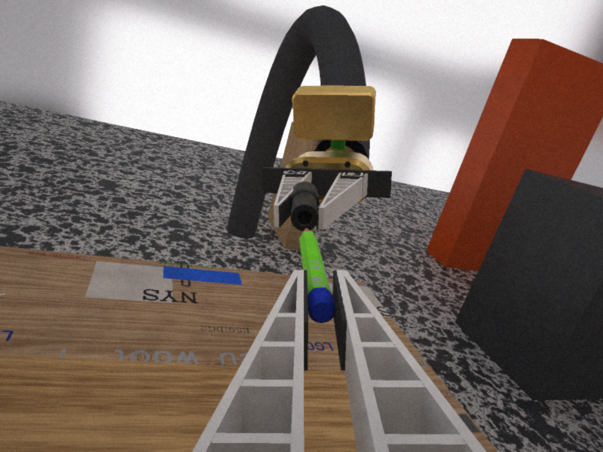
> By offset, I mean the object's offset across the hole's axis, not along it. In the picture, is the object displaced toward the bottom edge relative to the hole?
No

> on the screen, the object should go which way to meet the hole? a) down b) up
a

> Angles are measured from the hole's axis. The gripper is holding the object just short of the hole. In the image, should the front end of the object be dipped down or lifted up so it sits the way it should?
up

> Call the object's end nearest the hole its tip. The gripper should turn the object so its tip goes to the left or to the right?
So the tip goes to the right.
